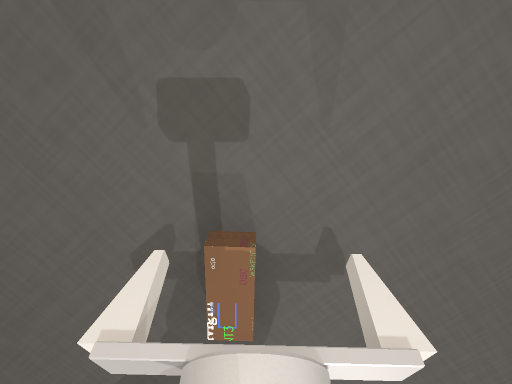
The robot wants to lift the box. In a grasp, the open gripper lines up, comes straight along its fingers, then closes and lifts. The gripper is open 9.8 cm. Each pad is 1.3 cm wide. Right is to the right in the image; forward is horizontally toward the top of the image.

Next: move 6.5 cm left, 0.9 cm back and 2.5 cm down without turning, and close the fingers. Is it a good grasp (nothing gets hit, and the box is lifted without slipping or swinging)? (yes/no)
no

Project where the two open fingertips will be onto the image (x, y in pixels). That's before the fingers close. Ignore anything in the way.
(81, 246) and (232, 249)
